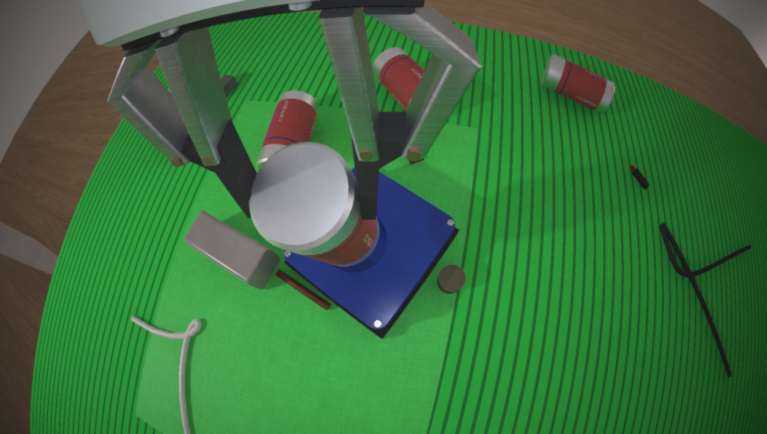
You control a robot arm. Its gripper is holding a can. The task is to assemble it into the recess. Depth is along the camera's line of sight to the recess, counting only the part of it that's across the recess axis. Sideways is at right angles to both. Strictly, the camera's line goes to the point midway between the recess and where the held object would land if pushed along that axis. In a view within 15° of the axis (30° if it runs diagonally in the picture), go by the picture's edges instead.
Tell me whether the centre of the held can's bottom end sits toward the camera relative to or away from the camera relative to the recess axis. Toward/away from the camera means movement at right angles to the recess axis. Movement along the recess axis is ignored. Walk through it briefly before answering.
Leading end at [345, 231], recess at [353, 239]
Gap along the axis ≈ 48.7 mm
Pushed straight in, it lands at [355, 252]
Its miss has a component of 11.8 px toward the camera
Scale that way ≈ 1.17 px/mm
Offset = 11.8 / 1.17 = 10.1 mm
Final answer: toward
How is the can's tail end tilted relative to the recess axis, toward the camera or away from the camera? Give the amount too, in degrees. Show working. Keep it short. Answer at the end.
Leading end at [345, 231]
50 mm back along its center line: [324, 214]
If it were straight, that would be at [329, 199]
The difference has a component of 11.5 px toward the camera
At about 1.7 px/mm, that's 11.5 / 1.7 = 6.8 mm
Its tail end leans asin(6.8 / 50) = 8° that way, so its leading end points away from the camera
Final answer: toward, 8°
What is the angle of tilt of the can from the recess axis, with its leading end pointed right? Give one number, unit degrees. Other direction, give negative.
7
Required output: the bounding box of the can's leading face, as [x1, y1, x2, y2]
[314, 201, 376, 263]
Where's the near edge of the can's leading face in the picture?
[358, 260]
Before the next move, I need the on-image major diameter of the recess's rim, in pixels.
67 px
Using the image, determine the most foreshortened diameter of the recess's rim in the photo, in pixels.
62 px
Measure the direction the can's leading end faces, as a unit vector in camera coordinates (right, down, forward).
[0.09, 0.22, 0.97]
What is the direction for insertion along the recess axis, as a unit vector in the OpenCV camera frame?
[0.04, 0.38, 0.92]
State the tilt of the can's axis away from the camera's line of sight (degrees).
16°
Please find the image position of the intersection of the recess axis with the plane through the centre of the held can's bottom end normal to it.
[343, 217]
